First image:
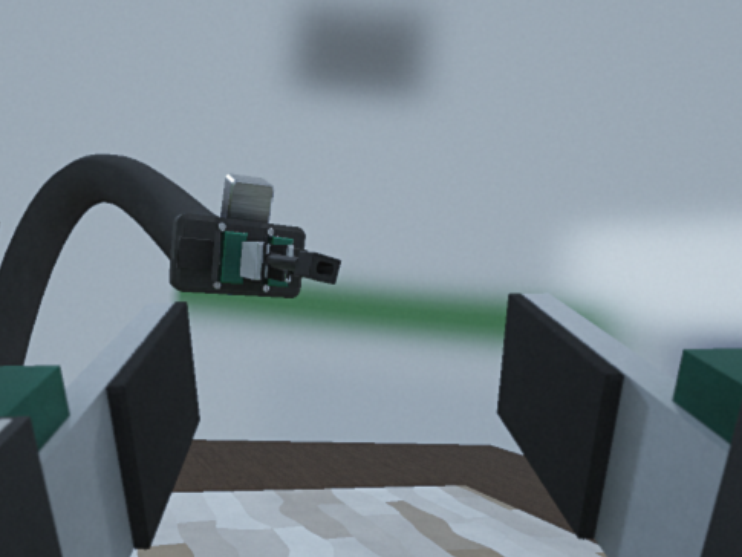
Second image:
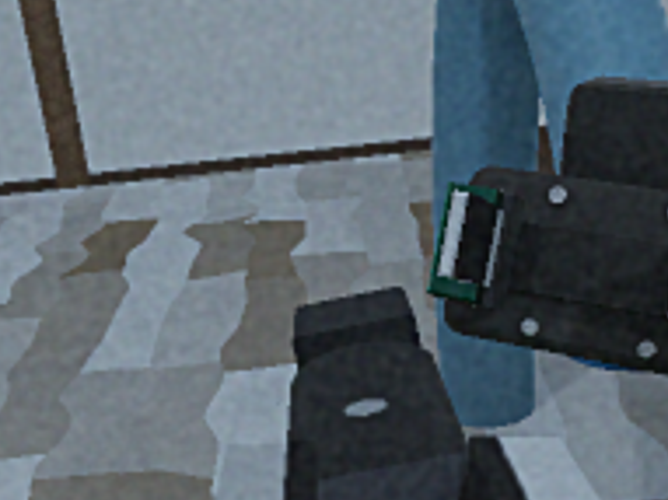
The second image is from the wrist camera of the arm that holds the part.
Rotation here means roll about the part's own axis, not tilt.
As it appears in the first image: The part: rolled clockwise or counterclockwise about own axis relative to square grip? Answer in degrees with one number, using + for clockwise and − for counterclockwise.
10.1
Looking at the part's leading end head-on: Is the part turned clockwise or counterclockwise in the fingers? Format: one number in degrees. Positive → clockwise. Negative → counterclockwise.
10.1
